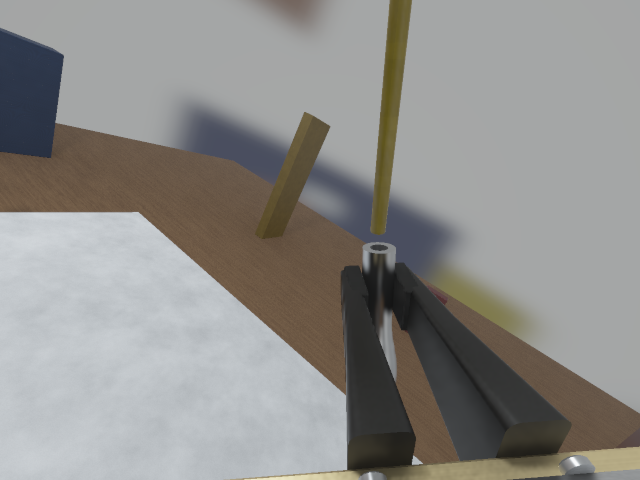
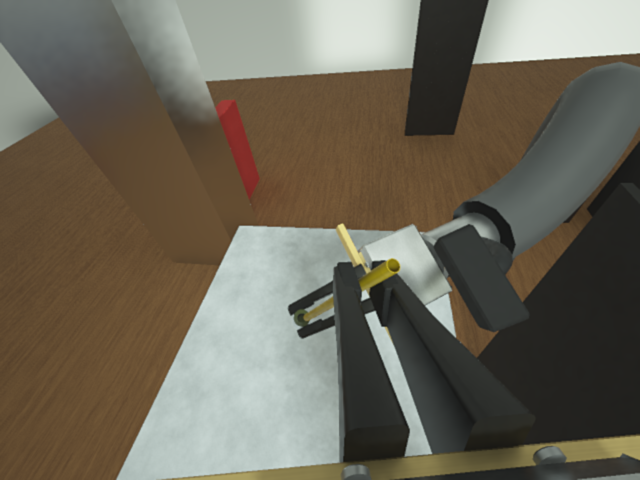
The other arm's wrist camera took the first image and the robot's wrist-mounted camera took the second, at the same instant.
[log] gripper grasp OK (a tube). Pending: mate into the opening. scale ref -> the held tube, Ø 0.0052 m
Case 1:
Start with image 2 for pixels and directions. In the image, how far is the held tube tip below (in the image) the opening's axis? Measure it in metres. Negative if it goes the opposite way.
0.000
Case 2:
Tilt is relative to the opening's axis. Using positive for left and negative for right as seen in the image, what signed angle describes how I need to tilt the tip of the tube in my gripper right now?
-13°
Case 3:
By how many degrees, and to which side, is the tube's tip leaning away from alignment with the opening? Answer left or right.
13 degrees, left
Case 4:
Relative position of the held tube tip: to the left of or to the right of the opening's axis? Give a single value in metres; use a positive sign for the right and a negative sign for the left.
0.004
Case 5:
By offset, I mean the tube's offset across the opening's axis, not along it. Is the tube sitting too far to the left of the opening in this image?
No
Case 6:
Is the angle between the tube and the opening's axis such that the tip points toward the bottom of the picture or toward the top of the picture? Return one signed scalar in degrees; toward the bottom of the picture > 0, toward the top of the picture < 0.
6
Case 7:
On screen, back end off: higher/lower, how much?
Higher, 6°
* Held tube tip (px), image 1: (377, 230)
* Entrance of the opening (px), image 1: (379, 247)
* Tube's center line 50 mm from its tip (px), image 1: (394, 64)
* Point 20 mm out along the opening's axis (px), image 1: (380, 194)
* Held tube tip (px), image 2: (307, 317)
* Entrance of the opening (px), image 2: (301, 317)
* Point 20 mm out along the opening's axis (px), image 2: (301, 316)
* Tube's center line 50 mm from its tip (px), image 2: (327, 305)
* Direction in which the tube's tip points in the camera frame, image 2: [-0.27, 0.38, 0.88]
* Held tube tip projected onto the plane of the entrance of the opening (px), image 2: (307, 317)
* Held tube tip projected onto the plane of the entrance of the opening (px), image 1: (377, 251)
